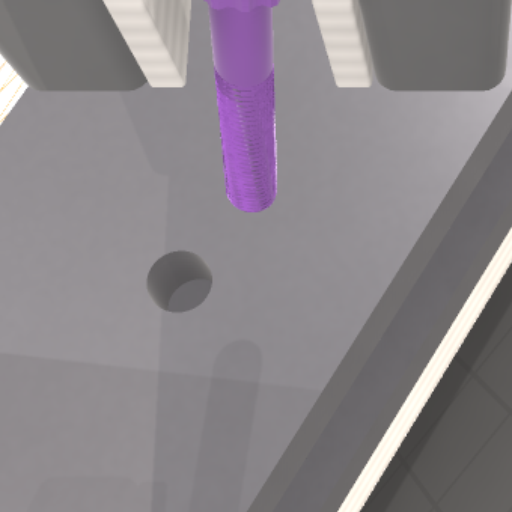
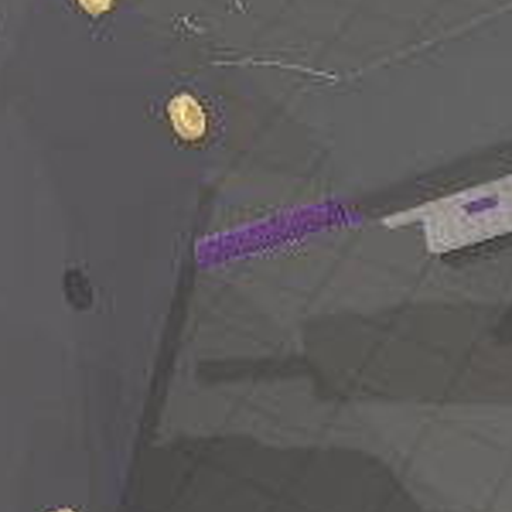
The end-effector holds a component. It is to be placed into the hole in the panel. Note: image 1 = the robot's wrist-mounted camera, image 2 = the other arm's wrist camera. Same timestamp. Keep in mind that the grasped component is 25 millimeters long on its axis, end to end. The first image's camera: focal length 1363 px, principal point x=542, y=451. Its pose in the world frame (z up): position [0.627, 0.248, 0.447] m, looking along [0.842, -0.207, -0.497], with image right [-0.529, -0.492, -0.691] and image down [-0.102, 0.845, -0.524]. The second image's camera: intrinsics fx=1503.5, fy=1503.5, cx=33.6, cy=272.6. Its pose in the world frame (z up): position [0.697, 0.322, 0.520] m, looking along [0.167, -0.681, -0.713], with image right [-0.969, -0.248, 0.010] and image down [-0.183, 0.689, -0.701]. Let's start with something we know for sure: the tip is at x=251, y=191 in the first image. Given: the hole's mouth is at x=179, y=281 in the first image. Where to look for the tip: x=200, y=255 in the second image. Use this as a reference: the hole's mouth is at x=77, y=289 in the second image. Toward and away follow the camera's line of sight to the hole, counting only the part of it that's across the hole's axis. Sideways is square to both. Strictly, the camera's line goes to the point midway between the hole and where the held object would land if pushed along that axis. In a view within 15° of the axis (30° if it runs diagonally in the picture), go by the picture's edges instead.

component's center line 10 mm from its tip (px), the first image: x=246, y=100
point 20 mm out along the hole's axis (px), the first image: x=77, y=139
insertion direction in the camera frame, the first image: [0.00, 0.24, 0.97]
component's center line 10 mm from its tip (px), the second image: x=307, y=221
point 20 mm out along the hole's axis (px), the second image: x=275, y=221
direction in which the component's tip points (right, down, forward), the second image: [-0.87, 0.29, 0.41]
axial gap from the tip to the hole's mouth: 8.9 mm
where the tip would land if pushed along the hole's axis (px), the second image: x=118, y=283
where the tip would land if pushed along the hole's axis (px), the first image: x=280, y=249

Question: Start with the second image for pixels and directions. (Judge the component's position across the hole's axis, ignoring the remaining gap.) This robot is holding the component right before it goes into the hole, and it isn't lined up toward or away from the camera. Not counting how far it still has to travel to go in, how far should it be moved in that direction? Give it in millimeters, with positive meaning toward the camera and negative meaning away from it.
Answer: +6.8 mm

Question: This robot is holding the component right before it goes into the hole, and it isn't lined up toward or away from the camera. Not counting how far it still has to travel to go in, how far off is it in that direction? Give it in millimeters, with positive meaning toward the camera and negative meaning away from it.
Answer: -6.8 mm

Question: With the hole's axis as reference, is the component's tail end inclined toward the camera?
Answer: no

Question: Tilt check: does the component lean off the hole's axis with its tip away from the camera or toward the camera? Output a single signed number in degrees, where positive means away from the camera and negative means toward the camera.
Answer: -10
